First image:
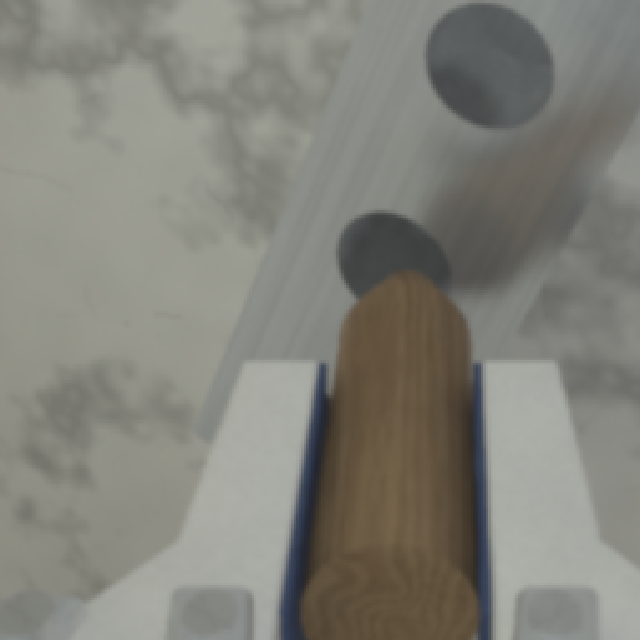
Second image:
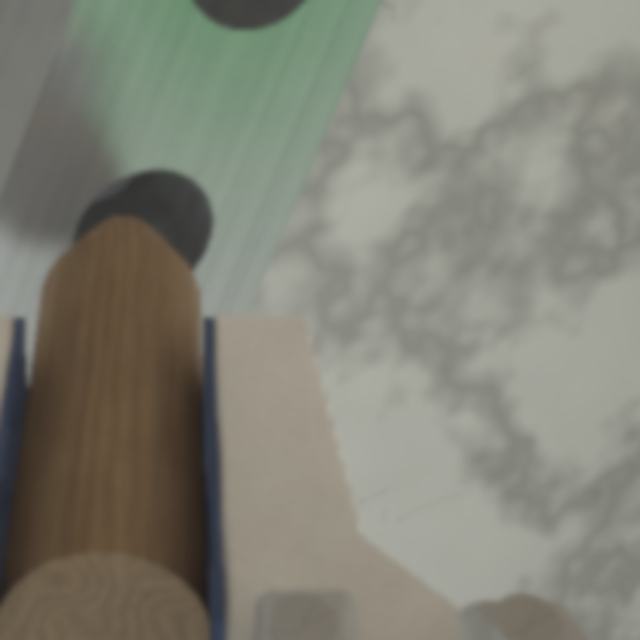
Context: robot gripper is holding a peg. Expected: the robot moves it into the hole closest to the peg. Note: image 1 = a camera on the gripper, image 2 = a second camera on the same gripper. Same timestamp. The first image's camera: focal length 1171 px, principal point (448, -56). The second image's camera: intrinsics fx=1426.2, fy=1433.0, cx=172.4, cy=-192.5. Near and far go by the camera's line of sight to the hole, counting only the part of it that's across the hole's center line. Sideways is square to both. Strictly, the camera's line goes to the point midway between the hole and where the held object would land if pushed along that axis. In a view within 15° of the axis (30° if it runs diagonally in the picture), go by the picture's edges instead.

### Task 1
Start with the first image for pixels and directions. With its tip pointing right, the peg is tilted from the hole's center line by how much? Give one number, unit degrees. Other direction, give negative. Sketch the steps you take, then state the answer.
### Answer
Tip at (407, 293)
30 mm back along its center line: (398, 458)
If it were straight, that would be at (304, 447)
The difference has a component of 84.0 px right
At about 9.37 px/mm, that's 84.0 / 9.37 = 9.0 mm
Its rear end leans asin(9.0 / 30) = 17° that way, so its tip points left
So: -17
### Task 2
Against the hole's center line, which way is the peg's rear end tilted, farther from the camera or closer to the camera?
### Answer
Closer
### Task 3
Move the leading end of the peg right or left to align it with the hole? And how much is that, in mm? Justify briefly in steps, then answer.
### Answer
Tip at (407, 293), hole at (393, 267)
Gap along the axis ≈ 2.7 mm
Pushed straight in, it lands at (415, 282)
Its miss has a component of 27.1 px right
Scale that way ≈ 7.51 px/mm
Offset = 27.1 / 7.51 = 3.6 mm
So: 3.6 mm left
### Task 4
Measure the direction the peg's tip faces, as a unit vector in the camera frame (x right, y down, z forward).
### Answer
[0.00, -0.31, 0.95]
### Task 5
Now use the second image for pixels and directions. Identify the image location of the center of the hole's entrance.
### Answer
(143, 236)
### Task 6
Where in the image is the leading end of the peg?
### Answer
(123, 244)
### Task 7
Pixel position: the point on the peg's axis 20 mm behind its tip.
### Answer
(116, 370)
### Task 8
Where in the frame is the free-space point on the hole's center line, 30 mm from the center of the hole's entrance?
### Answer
(250, 416)
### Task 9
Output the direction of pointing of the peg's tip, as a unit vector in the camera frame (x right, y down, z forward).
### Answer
[0.00, -0.31, 0.95]
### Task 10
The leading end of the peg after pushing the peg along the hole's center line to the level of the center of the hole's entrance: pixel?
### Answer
(115, 230)
